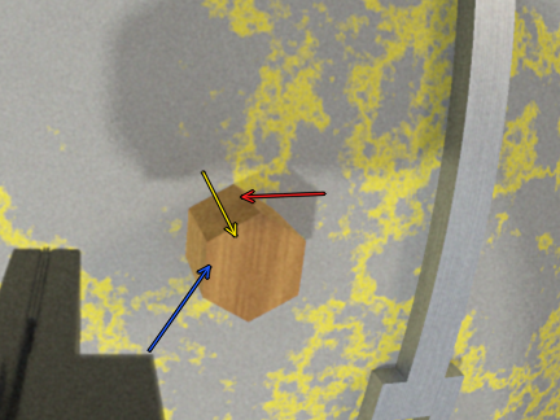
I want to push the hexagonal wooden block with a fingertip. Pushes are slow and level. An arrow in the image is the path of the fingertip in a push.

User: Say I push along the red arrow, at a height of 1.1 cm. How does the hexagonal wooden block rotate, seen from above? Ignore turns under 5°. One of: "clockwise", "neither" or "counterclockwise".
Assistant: counterclockwise
